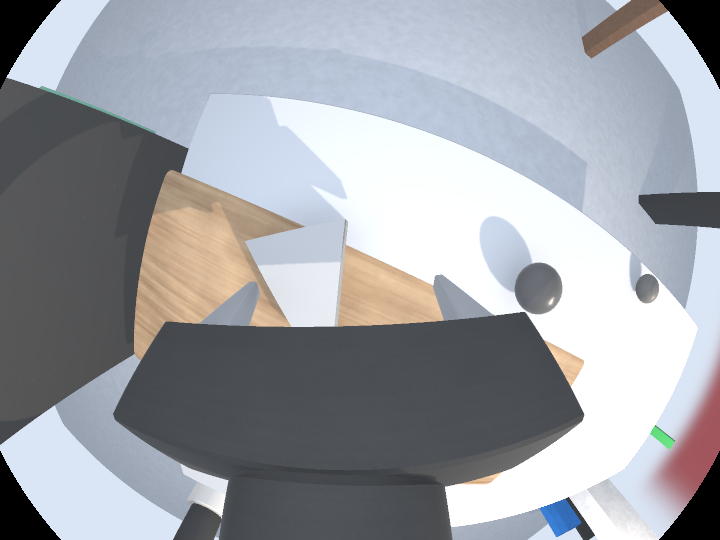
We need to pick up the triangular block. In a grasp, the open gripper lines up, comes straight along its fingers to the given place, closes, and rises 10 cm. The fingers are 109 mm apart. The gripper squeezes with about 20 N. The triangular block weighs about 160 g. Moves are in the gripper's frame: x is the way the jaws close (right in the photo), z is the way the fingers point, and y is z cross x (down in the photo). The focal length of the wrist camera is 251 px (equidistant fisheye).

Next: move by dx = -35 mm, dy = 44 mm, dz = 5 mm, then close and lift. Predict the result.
It's held firmly, and lifts cleanly.

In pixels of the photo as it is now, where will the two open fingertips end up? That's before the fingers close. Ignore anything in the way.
(235, 329) and (375, 329)

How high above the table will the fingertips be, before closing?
32 mm

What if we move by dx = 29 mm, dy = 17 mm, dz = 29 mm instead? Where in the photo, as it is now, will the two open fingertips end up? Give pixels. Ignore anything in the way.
(312, 281) and (456, 275)

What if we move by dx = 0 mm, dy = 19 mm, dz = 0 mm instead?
(266, 310) and (429, 305)

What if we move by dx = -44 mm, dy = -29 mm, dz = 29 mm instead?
(208, 231) and (359, 220)

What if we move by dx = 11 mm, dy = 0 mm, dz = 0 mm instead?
(275, 287) and (451, 280)

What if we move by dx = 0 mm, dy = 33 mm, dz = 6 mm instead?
(273, 319) and (424, 314)

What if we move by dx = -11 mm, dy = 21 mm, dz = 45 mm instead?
(269, 275) and (402, 270)
